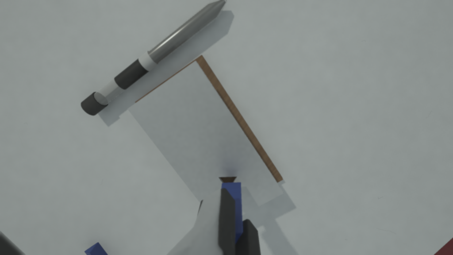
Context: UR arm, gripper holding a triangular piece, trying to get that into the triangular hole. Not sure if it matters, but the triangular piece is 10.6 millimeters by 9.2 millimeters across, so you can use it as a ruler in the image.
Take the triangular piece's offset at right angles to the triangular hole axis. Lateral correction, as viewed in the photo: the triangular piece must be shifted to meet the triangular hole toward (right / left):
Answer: Left
